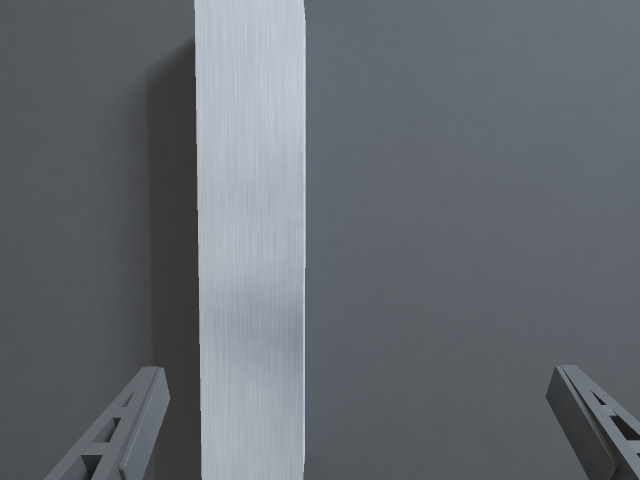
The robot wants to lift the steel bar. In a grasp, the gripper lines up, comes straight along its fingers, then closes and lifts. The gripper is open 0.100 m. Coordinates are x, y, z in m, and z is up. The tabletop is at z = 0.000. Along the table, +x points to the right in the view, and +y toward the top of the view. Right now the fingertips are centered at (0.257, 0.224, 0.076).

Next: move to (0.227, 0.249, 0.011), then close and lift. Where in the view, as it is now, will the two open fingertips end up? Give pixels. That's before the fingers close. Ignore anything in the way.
(140, 259) and (395, 258)

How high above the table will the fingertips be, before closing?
0.011 m

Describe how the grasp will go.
It's held firmly, and lifts cleanly.

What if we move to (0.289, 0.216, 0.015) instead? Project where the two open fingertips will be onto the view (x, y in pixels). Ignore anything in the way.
(298, 345) and (555, 344)

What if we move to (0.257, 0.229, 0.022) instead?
(213, 317) and (480, 316)

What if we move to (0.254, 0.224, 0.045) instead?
(189, 347) and (495, 346)
